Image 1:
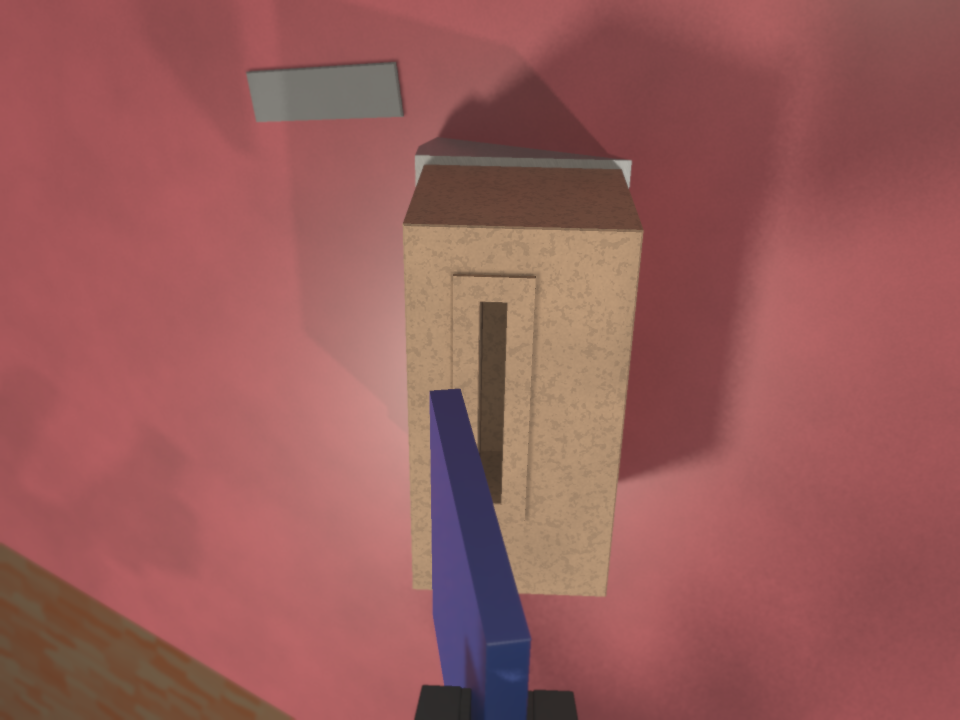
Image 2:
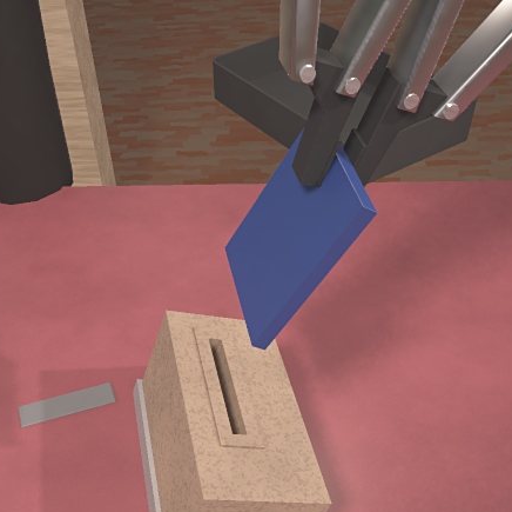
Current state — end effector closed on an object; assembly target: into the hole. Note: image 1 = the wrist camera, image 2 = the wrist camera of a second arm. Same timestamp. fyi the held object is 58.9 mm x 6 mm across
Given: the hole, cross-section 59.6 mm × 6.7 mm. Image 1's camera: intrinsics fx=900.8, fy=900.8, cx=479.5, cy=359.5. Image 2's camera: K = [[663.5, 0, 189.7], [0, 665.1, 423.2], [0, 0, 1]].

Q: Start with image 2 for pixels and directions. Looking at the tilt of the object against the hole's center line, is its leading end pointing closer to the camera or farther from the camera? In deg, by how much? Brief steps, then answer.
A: If it were straight, the object would be seen about 57° from end-on
It's seen about 61° from end-on
Its rear end leans 61 - 57 = 4° farther from the camera, so its leading end points closer to the camera
Answer: closer, 4 degrees

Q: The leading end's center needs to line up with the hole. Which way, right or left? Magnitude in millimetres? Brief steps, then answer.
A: Leading end at (243, 296), hole at (226, 383)
Gap along the axis ≈ 46.5 mm
Pushed straight in, it lands at (208, 377)
Its miss has a component of 19.1 px left
Scale that way ≈ 2.22 px/mm
Offset = 19.1 / 2.22 = 8.6 mm
Answer: right, 8.6 mm

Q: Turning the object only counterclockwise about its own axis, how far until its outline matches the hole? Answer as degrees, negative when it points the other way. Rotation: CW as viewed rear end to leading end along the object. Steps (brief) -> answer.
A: Across its leading end, its midline runs from (237, 294) to (249, 298)
Matched to the hole, that would run from (237, 294) to (249, 298)
So it's rolled about 0°
Answer: 0

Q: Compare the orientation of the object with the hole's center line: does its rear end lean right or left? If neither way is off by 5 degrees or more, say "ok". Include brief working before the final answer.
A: Leading end at (243, 296)
50 mm back along its center line: (318, 193)
If it were straight, that would be at (291, 183)
The difference has a component of 28.3 px right
At about 2.86 px/mm, that's 28.3 / 2.86 = 9.9 mm
Its rear end leans asin(9.9 / 50) = 11° that way, so its leading end points left
Answer: right
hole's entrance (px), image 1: (491, 409)
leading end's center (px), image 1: (445, 509)
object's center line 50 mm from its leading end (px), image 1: (486, 704)
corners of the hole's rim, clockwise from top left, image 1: (479, 302), (507, 302), (501, 504), (476, 503)
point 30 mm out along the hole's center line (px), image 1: (487, 476)
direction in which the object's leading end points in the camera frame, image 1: [-0.16, -0.49, 0.86]
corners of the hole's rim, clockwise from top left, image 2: (208, 337), (221, 339), (247, 434), (232, 433)
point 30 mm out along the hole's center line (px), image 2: (249, 333)
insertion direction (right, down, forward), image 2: [-0.28, 0.65, 0.71]
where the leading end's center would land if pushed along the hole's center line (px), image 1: (459, 398)
